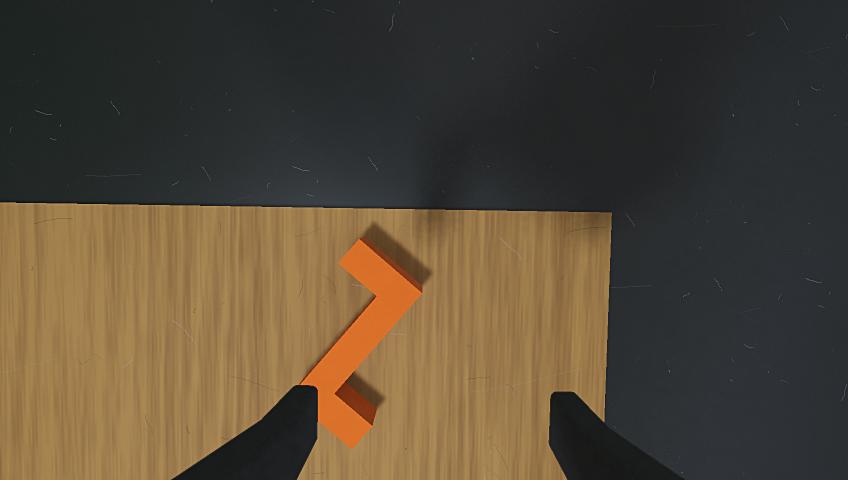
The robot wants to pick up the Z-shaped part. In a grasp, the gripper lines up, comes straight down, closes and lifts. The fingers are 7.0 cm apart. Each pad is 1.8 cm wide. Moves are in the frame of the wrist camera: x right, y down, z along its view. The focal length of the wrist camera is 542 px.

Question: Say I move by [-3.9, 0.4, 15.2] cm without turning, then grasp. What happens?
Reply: It's held firmly, and lifts cleanly.

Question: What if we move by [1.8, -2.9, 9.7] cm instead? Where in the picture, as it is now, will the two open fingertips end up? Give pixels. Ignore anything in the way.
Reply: [394, 289] and [539, 293]

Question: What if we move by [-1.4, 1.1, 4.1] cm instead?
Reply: [303, 408] and [488, 412]
